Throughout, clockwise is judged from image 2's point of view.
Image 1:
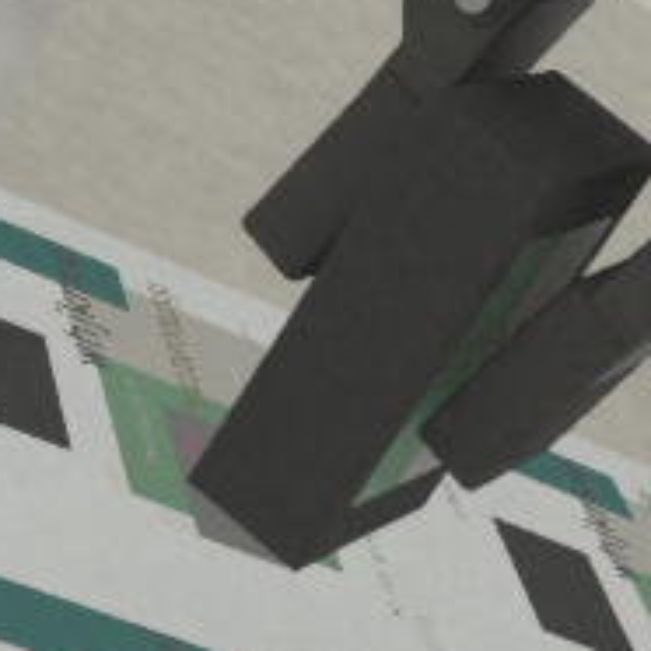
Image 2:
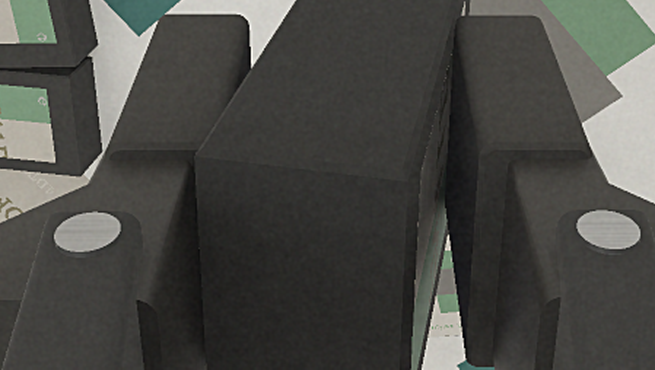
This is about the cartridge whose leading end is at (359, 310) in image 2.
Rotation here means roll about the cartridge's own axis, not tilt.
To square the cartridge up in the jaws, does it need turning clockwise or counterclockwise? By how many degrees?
11° counterclockwise
